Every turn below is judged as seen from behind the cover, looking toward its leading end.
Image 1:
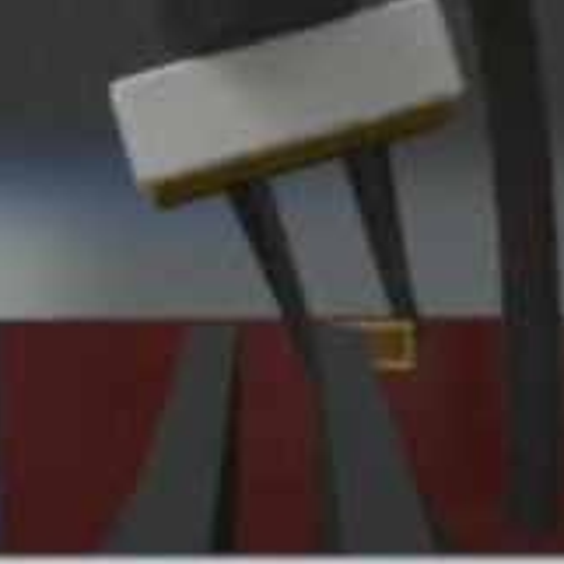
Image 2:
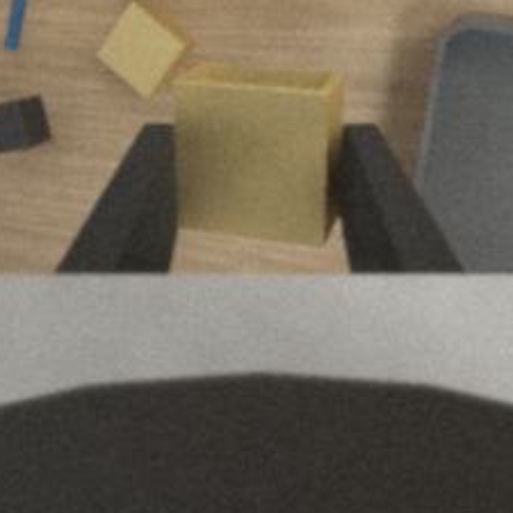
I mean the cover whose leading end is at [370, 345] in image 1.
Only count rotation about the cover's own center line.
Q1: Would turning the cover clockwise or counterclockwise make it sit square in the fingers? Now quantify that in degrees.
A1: Clockwise, 16.7 degrees
